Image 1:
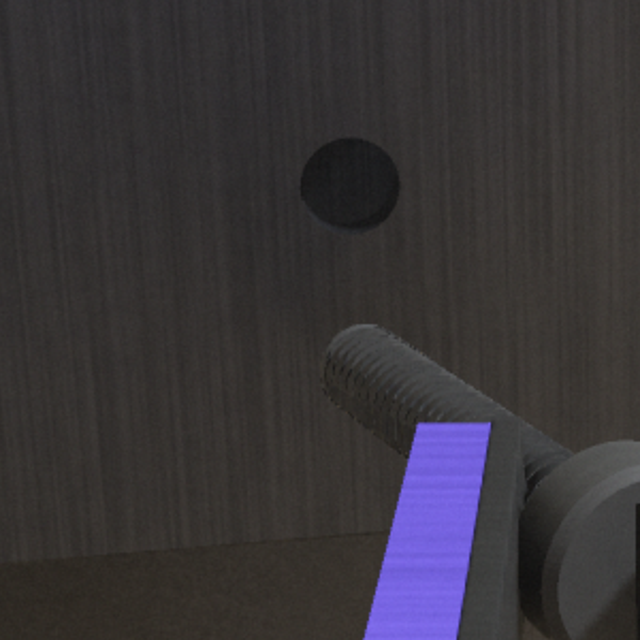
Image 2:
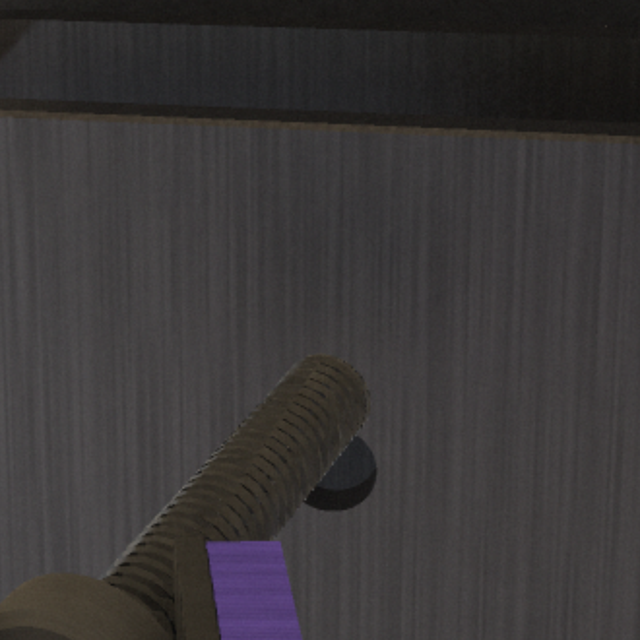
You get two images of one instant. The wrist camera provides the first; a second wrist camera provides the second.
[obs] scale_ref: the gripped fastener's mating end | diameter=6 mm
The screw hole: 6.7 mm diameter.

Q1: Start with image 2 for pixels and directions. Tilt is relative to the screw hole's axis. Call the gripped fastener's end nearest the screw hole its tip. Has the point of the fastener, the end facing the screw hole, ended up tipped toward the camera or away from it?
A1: Toward the camera

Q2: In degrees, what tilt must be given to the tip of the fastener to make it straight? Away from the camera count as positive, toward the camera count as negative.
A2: +3°

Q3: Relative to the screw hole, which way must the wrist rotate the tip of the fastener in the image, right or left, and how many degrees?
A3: Left, 15 degrees

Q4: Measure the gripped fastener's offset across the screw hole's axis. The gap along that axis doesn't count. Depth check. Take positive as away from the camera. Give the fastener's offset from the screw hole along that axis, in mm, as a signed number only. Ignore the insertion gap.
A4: -9.8

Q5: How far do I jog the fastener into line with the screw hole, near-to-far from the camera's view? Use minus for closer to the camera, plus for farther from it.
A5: +9.8 mm
